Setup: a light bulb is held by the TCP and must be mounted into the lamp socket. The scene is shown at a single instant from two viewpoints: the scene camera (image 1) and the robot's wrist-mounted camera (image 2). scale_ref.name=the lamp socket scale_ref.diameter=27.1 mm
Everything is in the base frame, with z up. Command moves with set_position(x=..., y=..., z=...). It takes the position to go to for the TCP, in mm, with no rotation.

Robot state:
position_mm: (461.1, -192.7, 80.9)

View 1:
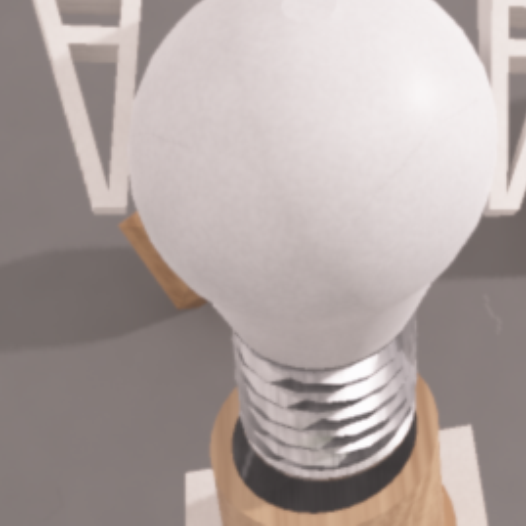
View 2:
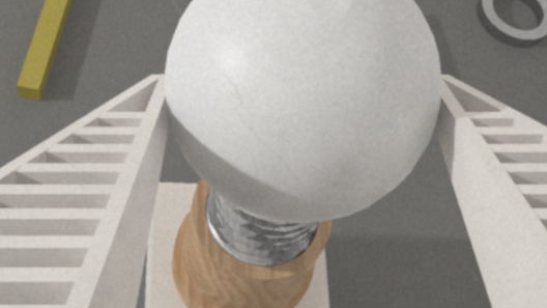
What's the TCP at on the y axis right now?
-192.7

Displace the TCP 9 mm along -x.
set_position(x=452.1, y=-192.7, z=80.9)
